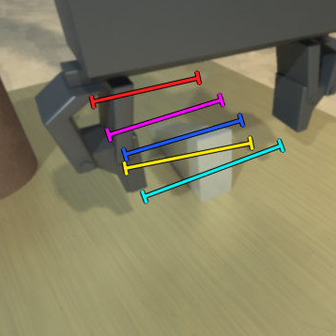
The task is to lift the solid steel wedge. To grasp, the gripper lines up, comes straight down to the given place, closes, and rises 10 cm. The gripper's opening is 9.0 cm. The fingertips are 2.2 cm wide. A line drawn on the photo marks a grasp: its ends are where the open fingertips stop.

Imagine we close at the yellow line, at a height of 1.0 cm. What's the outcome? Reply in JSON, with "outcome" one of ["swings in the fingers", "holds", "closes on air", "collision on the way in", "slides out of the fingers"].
{"outcome": "holds"}
